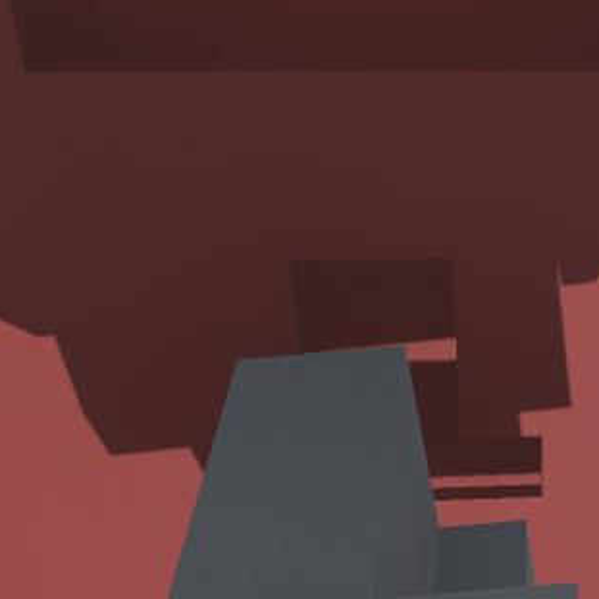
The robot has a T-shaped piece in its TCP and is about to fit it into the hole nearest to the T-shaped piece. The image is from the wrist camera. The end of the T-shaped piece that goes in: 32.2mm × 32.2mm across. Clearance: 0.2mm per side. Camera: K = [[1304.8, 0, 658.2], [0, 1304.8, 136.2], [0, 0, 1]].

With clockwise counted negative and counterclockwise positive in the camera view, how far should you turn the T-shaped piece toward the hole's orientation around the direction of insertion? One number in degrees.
-5°

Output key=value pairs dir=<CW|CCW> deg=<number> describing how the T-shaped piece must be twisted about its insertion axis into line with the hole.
dir=CW deg=5

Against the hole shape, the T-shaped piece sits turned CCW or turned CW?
CCW

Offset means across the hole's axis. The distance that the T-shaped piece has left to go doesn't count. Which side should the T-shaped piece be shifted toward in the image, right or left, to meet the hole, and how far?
Right, 1.8 mm

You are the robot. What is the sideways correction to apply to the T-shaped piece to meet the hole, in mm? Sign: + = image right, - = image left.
+1.8 mm

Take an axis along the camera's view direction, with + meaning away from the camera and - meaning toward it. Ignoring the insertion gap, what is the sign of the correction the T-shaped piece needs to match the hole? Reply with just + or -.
-

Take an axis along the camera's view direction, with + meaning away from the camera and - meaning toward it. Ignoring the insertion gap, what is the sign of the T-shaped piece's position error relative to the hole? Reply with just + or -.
+

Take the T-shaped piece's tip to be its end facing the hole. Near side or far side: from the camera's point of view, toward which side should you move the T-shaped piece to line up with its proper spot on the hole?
Near side
